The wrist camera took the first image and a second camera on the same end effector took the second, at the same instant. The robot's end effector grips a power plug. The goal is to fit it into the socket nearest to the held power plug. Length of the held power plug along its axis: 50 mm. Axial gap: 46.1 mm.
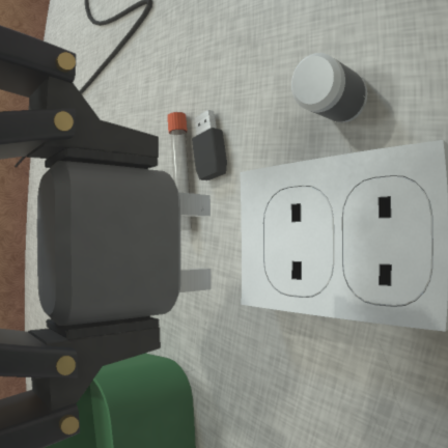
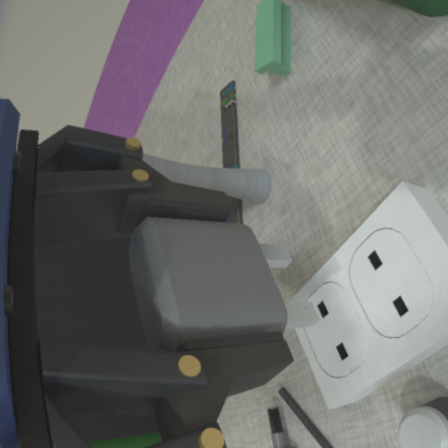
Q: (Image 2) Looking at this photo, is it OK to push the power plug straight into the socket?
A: Yes. It's lined up and straight, so push it straight in.
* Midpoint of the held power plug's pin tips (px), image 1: x=207, y=242
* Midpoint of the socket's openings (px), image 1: x=296, y=241
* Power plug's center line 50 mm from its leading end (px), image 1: x=47, y=243
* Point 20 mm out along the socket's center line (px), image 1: x=262, y=241
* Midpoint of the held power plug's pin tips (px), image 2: x=299, y=284
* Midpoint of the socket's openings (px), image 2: x=387, y=282
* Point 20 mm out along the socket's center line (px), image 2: x=354, y=283
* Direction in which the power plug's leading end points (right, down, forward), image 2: [0.82, -0.01, 0.57]
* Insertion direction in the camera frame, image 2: [0.82, -0.01, 0.57]
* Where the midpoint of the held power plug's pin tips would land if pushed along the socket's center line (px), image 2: x=387, y=283
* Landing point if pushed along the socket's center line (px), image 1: x=297, y=241
